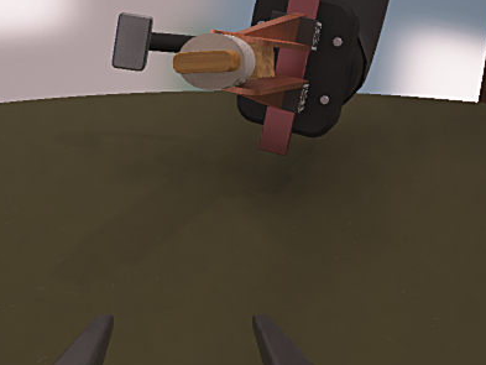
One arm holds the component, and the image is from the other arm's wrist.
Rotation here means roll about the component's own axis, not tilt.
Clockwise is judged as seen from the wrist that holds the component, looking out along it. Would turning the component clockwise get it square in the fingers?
No

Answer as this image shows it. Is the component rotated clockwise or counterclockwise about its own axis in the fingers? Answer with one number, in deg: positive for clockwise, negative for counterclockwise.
-13

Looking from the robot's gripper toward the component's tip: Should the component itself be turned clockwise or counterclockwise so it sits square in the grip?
Counterclockwise
